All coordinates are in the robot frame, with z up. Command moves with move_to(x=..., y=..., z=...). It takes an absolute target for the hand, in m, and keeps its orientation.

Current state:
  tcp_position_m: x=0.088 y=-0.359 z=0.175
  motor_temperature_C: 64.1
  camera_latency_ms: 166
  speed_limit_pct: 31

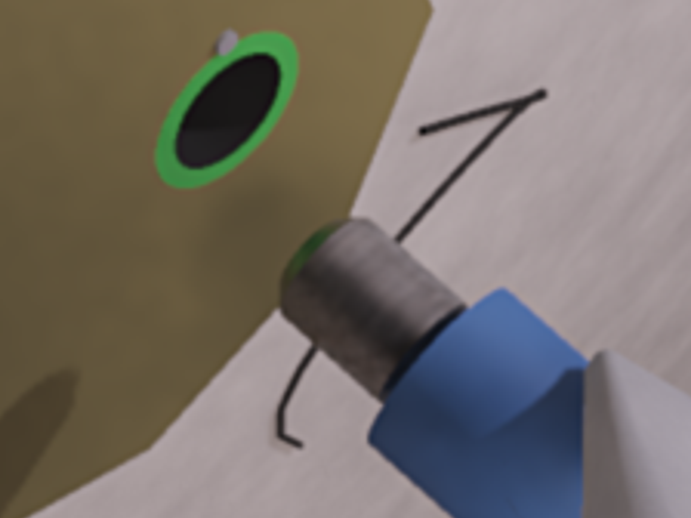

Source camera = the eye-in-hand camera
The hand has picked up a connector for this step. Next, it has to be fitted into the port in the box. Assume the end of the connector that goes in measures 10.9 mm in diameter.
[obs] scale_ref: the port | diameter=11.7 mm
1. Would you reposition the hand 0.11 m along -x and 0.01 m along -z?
move_to(x=-0.022, y=-0.359, z=0.165)

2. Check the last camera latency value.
166 ms

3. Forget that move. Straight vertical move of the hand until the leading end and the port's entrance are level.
move_to(x=0.088, y=-0.359, z=0.163)
